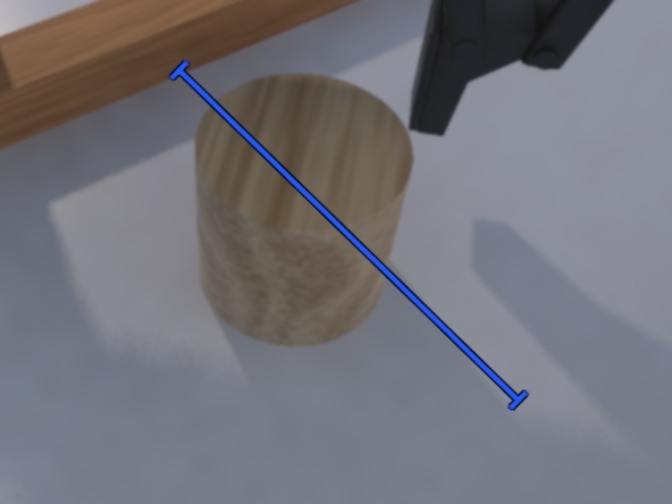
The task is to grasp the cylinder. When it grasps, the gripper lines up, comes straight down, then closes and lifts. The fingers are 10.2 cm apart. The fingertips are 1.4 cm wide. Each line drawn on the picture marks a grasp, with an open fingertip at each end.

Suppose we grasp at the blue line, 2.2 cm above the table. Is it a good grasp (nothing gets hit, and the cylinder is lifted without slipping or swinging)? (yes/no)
yes
